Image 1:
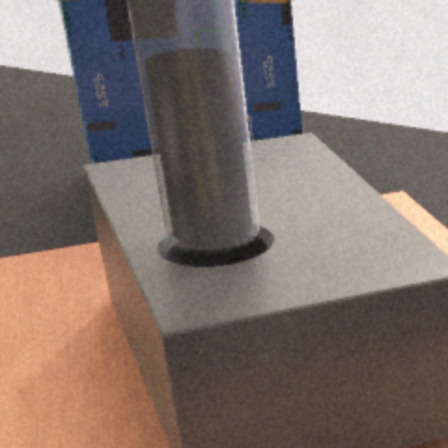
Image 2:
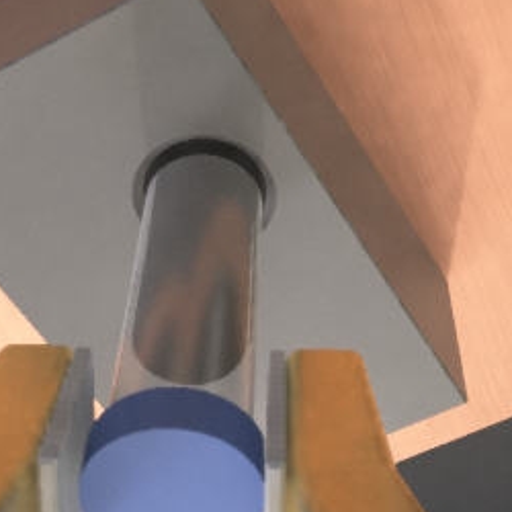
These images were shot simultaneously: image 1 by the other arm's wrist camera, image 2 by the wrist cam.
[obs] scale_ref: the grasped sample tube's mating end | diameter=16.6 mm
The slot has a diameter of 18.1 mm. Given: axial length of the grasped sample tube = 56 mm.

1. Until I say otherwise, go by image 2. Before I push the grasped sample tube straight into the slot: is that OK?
Yes. It's lined up and straight, so guide it straight in.
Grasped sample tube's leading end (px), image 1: (214, 237)
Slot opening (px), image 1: (216, 242)
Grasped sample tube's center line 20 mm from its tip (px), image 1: (198, 126)
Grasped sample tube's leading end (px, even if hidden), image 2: (204, 199)
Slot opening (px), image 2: (204, 196)
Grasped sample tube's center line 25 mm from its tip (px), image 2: (192, 310)
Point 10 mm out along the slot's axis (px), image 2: (199, 236)
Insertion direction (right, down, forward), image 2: [0.00, -0.51, 0.86]
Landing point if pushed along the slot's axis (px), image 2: (205, 194)
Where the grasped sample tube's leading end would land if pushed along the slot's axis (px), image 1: (215, 243)
